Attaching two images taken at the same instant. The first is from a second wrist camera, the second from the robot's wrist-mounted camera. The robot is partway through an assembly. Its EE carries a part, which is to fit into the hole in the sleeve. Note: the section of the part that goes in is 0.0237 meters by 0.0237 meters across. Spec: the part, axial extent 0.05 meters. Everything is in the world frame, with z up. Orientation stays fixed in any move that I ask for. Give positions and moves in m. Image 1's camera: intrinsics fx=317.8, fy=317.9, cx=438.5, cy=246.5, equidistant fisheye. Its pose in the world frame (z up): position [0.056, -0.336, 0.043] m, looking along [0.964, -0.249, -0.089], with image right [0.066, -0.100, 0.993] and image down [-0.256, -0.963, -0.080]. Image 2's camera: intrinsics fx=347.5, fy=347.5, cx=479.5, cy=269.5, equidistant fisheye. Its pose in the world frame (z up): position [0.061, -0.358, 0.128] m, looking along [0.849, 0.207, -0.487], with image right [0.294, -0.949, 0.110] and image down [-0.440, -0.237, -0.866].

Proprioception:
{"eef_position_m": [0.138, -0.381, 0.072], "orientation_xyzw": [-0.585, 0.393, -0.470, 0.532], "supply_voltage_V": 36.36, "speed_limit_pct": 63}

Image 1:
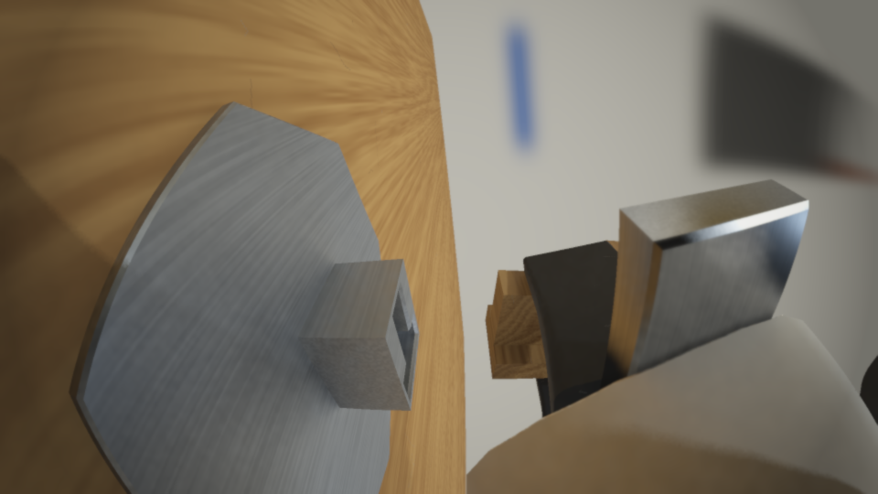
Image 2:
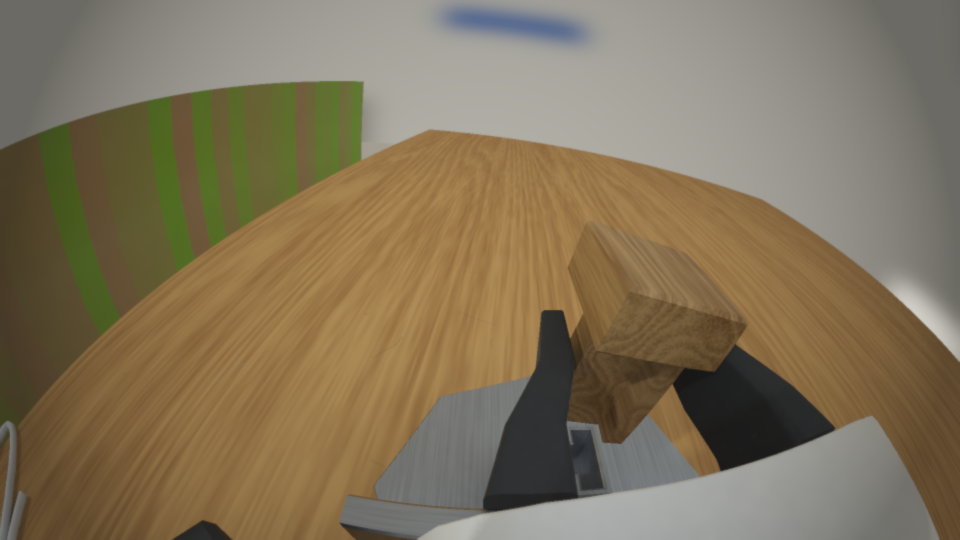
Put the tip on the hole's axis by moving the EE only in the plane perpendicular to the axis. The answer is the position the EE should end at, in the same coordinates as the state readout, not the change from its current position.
[0.136, -0.383, 0.072]
